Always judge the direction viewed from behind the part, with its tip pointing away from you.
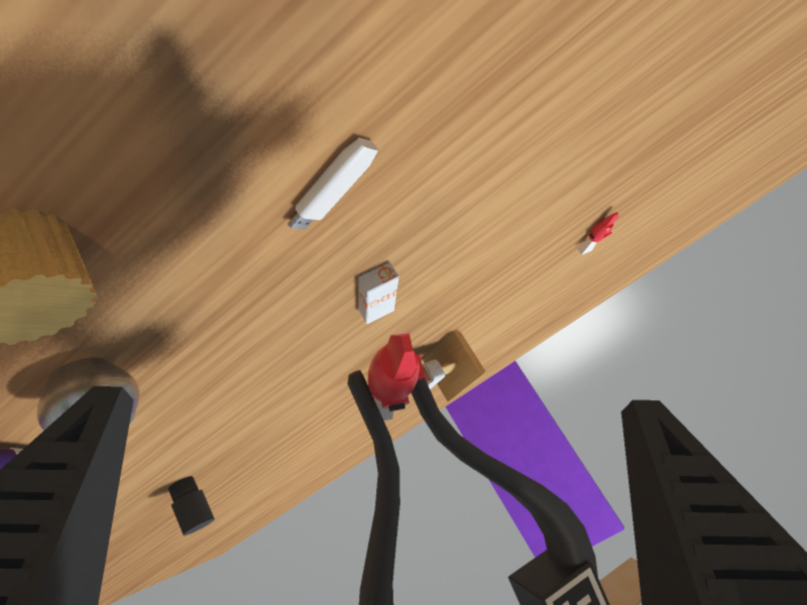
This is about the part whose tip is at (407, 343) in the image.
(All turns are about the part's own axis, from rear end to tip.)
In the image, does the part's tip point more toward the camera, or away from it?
Toward

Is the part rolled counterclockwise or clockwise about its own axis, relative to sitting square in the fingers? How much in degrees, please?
Counterclockwise, 17.8°

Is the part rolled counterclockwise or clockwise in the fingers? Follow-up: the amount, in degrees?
Counterclockwise, 17.8°
